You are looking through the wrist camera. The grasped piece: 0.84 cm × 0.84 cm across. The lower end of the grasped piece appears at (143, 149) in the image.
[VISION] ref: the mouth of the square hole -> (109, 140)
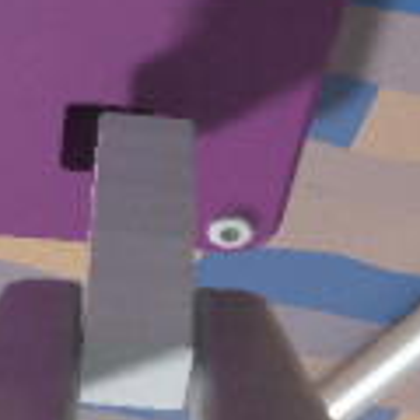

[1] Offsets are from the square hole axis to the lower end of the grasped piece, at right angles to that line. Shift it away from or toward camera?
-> Away
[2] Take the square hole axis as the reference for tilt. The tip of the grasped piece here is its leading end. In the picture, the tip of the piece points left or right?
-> right
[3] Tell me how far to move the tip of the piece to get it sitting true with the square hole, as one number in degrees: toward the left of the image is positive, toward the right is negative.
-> 2.3°
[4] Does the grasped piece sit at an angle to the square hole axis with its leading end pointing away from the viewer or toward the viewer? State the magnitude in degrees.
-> 0.1° away
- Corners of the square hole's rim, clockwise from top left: (65, 101), (163, 109), (151, 177), (58, 169)
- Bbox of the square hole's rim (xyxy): [58, 101, 163, 177]
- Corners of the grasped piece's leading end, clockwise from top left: (100, 111), (194, 120), (183, 185), (94, 177)
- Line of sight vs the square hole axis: 44.6°
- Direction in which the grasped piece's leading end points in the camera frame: [0.04, -0.69, 0.72]
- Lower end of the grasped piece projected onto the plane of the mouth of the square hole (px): (142, 117)
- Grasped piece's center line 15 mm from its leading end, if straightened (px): (145, 277)
